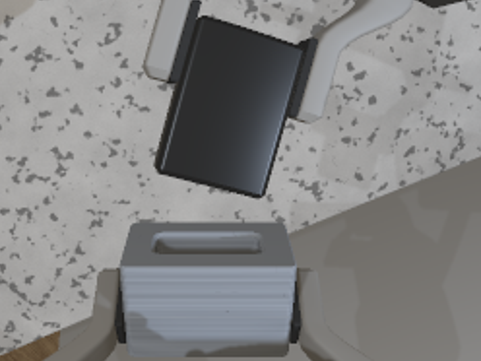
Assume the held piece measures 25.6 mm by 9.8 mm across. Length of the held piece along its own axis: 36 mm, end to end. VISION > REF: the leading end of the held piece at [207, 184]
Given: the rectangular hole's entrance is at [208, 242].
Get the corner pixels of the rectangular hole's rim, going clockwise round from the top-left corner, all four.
[157, 233], [258, 233], [262, 252], [153, 252]
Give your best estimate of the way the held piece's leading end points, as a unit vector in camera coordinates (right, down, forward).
[-0.26, 0.93, 0.26]
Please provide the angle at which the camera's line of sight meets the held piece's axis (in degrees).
86
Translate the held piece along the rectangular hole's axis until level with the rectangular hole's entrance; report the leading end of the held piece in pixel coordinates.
[207, 248]
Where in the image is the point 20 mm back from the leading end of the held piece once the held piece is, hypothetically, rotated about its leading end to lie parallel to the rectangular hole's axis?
[207, 98]
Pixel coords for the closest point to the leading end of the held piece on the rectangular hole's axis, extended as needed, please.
[208, 179]
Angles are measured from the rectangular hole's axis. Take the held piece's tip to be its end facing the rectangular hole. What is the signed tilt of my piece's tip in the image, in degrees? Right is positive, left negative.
-15°
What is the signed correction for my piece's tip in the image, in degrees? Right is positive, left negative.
15°
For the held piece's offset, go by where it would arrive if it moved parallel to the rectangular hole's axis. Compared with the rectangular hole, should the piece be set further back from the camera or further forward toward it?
Further back
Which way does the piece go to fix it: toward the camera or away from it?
Away from the camera, 3.4 mm.
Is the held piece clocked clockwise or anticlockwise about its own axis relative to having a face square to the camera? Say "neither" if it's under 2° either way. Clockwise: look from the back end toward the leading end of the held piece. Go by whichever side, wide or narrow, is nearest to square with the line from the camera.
anticlockwise
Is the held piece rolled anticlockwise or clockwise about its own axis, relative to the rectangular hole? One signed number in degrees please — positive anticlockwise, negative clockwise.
8
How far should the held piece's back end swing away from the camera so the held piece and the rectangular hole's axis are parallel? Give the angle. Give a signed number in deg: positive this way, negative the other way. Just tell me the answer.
-16
